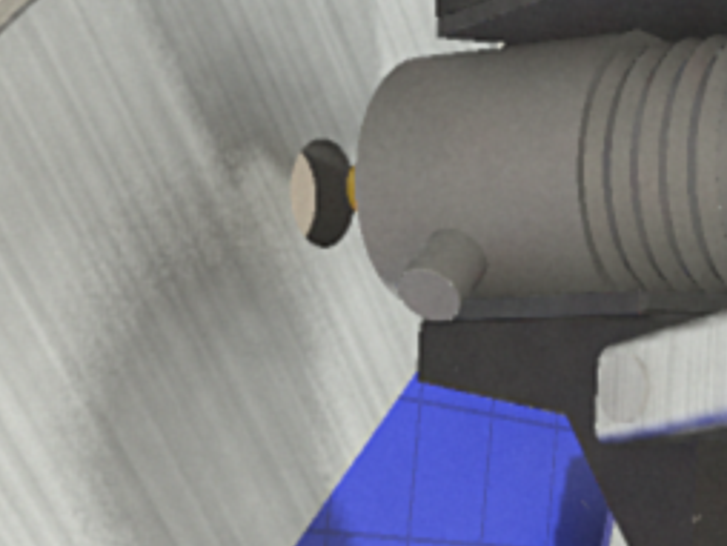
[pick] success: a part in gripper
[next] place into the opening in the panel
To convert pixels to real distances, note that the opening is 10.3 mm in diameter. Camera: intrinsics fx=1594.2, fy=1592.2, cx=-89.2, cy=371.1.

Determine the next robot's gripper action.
Shift the part 1.7 mm towards the camera. Then guide it straight in.
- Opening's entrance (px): [324, 193]
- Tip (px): [363, 186]
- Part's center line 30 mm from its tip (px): [699, 167]
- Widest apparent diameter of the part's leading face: 56 px
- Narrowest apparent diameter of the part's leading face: 31 px
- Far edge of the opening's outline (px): [356, 191]
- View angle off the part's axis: 57 degrees
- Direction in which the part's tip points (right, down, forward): [-0.66, -0.04, 0.75]
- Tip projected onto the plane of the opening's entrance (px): [335, 188]
